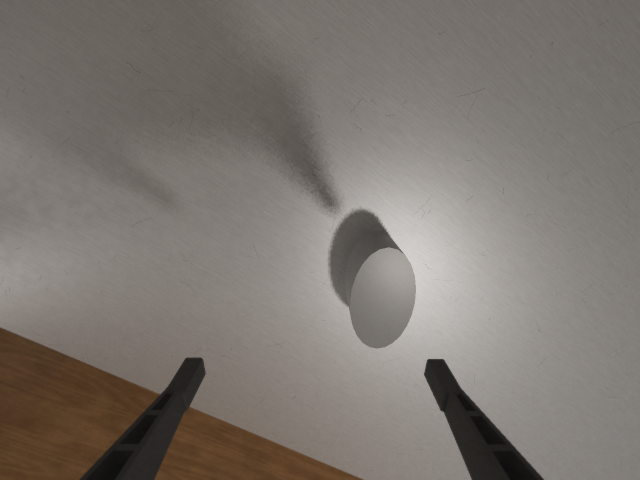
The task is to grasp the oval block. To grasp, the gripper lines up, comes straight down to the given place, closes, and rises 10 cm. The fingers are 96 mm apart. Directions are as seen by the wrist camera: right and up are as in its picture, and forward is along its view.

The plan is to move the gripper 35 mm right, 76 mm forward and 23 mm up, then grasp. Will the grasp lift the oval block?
Yes
